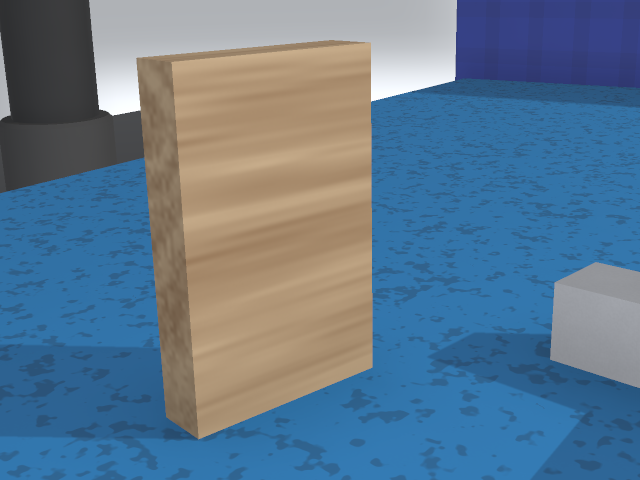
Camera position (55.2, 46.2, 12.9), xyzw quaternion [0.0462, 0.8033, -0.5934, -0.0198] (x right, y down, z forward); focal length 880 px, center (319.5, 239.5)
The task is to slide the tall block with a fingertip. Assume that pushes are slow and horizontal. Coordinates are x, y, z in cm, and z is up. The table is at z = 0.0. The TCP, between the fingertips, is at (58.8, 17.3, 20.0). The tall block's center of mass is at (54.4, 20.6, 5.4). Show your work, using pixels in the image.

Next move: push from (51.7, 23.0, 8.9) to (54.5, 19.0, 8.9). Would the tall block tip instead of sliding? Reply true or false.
Center of mass: (268, 230)
Path: (366, 123) to (257, 105)
The push is 8.9 cm up, and the edge of the base is 1.0 cm past the center of mass.
Tipping takes table friction over about 0.1, and most tables have more.
Answer: true
